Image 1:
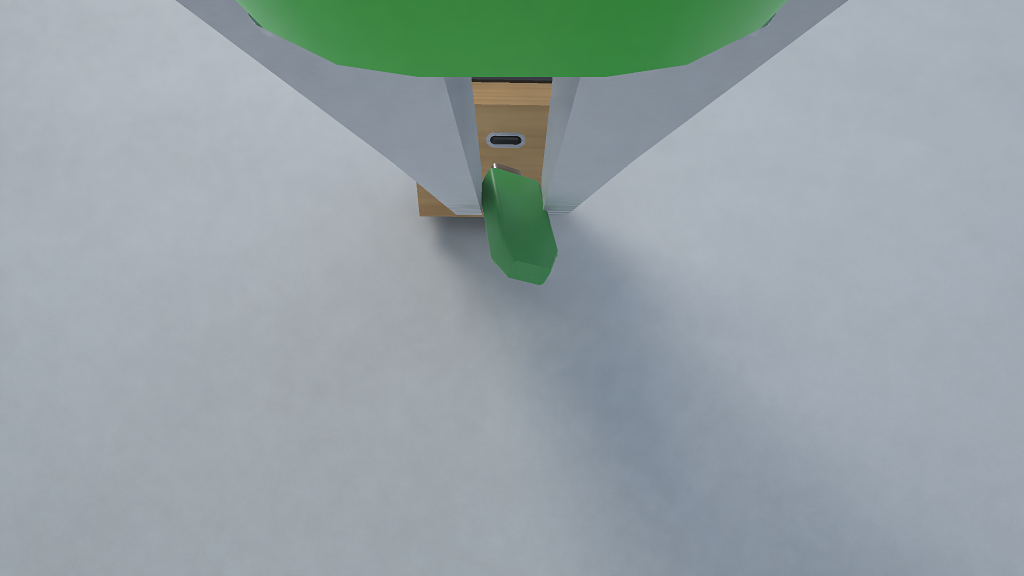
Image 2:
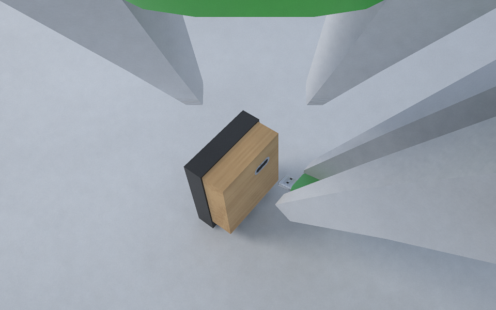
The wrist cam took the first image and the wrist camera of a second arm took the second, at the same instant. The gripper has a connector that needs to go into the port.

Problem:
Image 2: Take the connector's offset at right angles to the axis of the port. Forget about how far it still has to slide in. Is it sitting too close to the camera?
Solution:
No
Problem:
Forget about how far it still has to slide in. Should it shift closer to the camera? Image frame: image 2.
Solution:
Yes
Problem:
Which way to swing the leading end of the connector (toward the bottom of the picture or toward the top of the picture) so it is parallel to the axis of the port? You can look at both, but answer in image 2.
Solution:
Up
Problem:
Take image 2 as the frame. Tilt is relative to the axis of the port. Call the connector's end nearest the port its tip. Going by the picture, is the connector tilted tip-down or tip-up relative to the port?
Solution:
tip-down
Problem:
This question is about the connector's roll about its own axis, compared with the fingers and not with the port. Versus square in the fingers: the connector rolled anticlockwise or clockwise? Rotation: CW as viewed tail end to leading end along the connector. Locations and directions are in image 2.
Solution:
Clockwise
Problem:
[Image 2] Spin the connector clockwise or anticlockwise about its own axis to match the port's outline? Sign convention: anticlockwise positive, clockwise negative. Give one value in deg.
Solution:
24
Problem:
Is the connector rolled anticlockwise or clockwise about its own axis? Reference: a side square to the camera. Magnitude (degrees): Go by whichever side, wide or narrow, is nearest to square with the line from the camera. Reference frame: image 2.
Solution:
Anticlockwise, 36°
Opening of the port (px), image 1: (505, 140)
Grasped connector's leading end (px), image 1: (505, 169)
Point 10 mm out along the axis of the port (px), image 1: (505, 161)
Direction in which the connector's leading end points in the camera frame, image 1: [-0.13, -0.70, 0.70]
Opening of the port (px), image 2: (262, 165)
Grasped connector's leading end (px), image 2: (282, 180)
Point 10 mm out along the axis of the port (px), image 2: (280, 176)
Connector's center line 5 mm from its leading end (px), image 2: (292, 184)
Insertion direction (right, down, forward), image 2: [-0.78, -0.48, 0.40]
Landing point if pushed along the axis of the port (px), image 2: (262, 167)
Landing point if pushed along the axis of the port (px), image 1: (506, 146)
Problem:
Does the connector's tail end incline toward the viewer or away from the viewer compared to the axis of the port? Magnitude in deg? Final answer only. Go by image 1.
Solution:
Toward, 1°
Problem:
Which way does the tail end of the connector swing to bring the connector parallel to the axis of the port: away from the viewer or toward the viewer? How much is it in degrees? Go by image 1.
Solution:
Away, 1°
